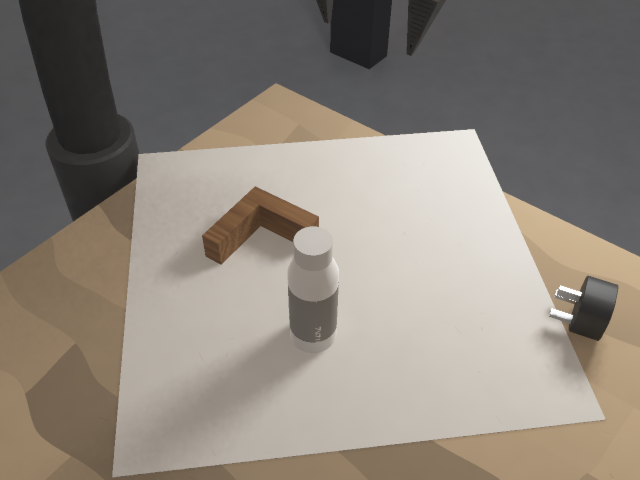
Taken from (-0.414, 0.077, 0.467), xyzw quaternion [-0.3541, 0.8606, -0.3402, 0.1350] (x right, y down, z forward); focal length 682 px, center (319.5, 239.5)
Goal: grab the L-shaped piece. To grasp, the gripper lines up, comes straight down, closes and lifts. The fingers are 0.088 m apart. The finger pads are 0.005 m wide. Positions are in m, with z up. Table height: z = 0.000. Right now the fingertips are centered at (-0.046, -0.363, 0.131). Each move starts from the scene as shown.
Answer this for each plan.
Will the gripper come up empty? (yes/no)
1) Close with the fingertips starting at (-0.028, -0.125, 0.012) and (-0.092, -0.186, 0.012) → no
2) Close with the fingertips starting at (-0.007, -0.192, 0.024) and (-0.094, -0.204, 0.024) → no
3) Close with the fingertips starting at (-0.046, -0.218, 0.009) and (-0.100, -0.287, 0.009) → yes
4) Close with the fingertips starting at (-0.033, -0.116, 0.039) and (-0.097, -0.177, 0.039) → yes
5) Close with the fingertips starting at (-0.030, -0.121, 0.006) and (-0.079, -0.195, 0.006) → no
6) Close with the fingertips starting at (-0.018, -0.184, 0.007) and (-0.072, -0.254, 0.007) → yes
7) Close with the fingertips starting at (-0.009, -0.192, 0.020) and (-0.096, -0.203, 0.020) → no
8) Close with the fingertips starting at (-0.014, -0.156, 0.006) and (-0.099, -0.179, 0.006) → no
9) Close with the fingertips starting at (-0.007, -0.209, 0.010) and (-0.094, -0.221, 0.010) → yes
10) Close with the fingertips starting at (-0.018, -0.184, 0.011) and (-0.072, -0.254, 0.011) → yes
